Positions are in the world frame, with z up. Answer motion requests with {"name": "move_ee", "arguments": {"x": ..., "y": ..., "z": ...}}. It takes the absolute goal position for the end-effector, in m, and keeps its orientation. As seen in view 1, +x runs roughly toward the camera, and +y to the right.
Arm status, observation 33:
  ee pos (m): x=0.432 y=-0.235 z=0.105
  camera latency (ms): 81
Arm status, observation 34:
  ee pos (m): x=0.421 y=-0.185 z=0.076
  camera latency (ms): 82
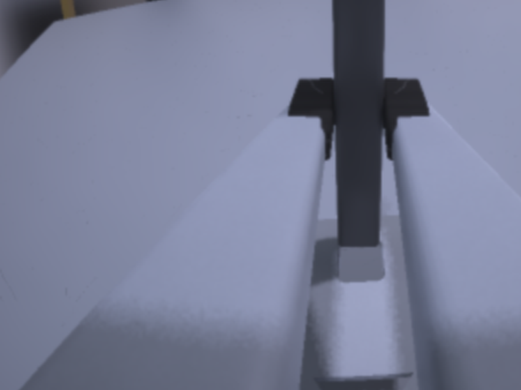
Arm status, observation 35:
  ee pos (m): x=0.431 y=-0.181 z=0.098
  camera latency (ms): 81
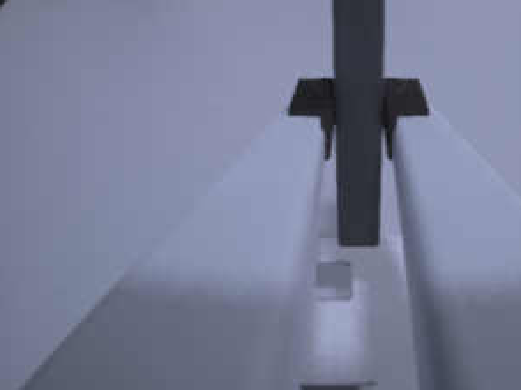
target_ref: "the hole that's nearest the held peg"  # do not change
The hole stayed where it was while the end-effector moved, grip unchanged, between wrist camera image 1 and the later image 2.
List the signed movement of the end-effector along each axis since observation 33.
x=-0.001 y=0.054 z=-0.007
